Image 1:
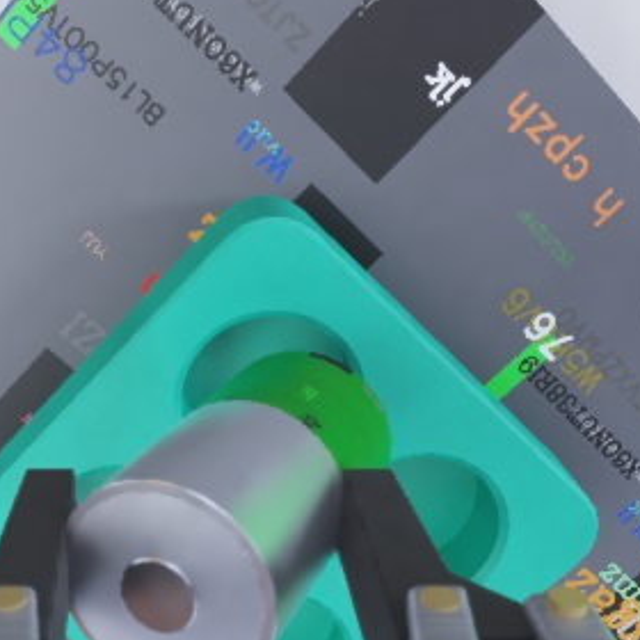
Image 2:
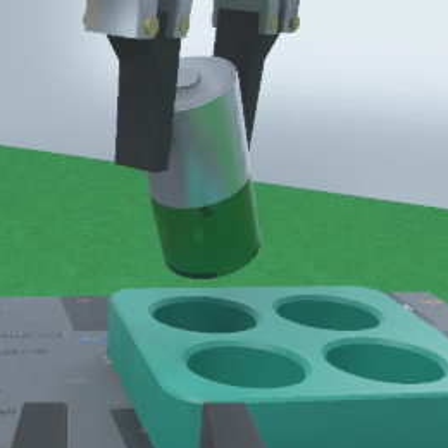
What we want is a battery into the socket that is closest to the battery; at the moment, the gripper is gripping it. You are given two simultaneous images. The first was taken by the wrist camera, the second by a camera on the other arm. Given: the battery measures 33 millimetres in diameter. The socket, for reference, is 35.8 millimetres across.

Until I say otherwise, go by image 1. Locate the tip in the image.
x=302, y=436

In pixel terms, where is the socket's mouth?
x=269, y=403

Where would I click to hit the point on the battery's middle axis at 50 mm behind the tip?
x=193, y=557

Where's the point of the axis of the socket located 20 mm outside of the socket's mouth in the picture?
x=279, y=444

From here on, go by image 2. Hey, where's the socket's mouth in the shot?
x=204, y=313

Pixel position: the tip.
x=211, y=249

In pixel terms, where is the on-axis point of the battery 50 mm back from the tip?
x=187, y=115

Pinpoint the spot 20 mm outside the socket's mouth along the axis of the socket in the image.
x=210, y=257

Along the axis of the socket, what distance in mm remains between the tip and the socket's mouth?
21.4 mm

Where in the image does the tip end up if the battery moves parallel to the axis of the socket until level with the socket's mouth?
x=205, y=309

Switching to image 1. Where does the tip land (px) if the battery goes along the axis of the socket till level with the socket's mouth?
x=289, y=394

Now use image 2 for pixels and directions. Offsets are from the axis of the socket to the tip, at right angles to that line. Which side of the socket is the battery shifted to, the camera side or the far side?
The far side, 4.5 mm.

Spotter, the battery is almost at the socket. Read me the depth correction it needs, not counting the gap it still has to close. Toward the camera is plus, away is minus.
+4.5 mm

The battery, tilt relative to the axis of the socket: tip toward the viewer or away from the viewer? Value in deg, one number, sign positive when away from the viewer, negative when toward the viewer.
22

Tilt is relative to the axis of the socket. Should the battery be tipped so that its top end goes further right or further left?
right

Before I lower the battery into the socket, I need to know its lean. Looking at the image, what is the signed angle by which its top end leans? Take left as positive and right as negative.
13°

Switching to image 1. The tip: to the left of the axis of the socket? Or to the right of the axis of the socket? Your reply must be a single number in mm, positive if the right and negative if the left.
4.4

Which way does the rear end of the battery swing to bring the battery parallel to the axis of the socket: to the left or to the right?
Right
